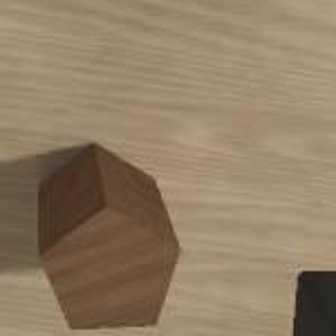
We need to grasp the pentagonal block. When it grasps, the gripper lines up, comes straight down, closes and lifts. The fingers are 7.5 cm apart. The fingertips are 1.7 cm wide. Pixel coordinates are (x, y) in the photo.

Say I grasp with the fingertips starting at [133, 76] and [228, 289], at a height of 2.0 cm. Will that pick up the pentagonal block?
No.
